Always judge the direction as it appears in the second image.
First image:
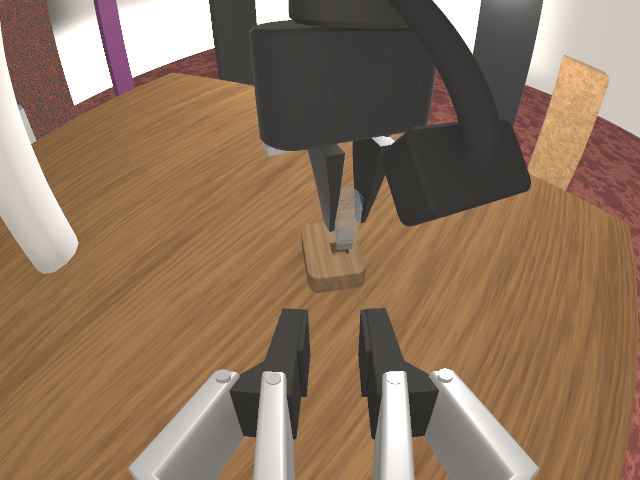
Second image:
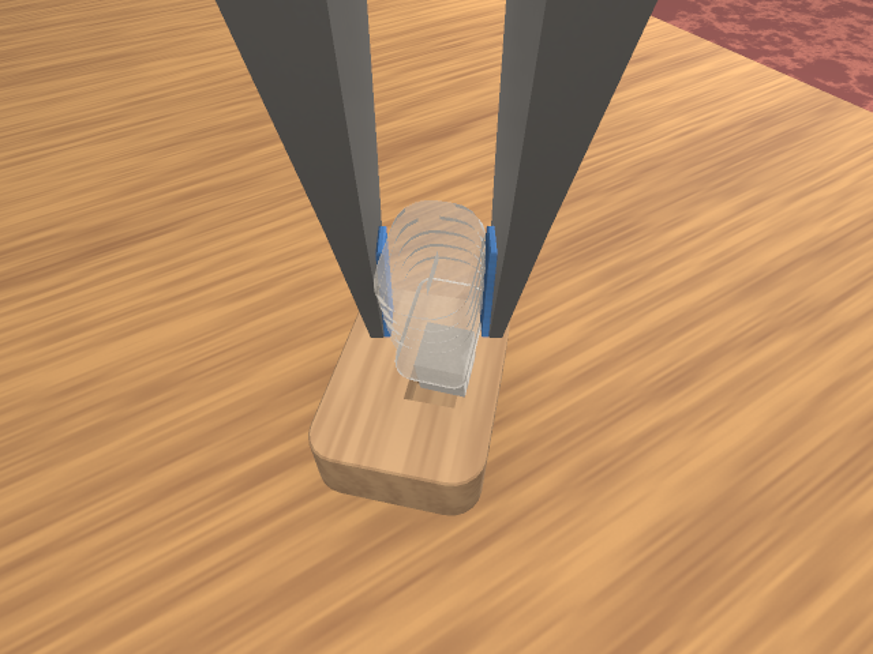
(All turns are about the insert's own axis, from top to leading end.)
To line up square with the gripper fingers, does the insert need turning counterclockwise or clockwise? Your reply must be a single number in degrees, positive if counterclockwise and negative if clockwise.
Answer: 15

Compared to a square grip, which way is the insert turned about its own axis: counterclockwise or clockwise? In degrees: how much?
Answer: 15° clockwise
